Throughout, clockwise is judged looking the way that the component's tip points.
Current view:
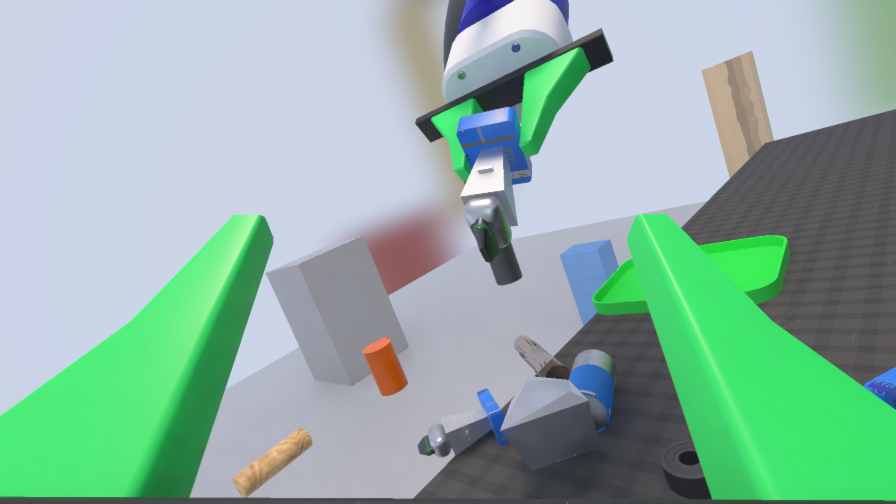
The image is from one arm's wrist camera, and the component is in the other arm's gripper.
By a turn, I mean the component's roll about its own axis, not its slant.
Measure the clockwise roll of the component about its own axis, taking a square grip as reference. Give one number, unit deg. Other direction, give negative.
-14
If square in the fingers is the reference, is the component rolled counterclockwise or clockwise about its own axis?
counterclockwise
